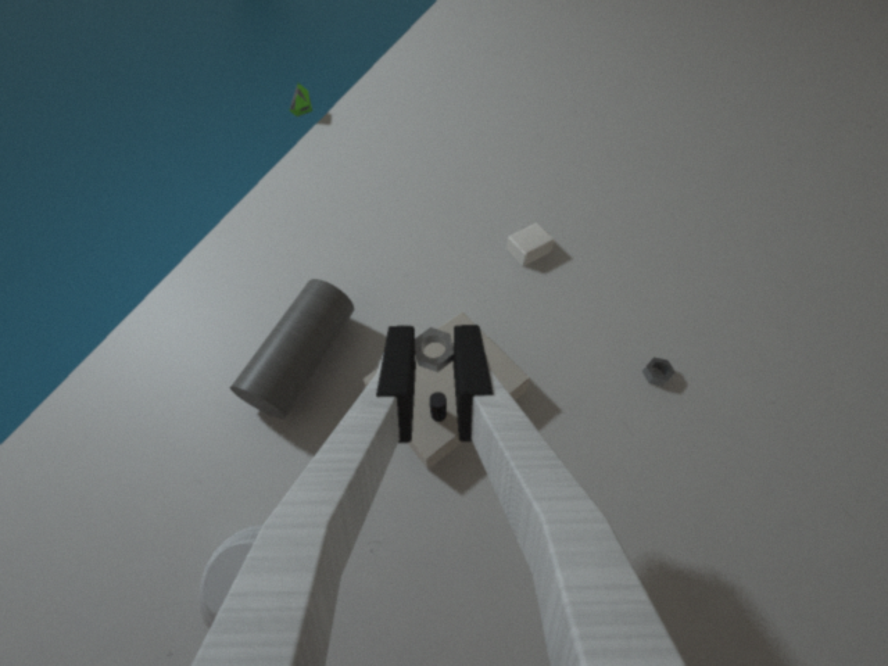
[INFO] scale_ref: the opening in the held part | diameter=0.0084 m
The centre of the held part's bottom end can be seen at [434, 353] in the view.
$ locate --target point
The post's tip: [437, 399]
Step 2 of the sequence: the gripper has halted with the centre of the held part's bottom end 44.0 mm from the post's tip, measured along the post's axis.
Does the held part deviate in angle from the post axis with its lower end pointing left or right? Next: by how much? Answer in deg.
Right, 3 degrees
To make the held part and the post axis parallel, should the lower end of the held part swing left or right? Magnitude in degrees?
Left, 3 degrees
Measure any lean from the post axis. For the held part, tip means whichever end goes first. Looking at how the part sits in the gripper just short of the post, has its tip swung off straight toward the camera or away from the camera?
Its tip has swung 9° away from the camera.
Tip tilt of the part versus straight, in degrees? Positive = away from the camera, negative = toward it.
+9°
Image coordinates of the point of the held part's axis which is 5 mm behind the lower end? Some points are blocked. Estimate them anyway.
[433, 348]
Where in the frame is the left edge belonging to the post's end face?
[429, 399]
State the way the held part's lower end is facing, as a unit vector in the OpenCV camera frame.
[0.06, 0.38, 0.92]
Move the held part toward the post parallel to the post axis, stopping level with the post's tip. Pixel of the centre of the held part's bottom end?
[437, 402]
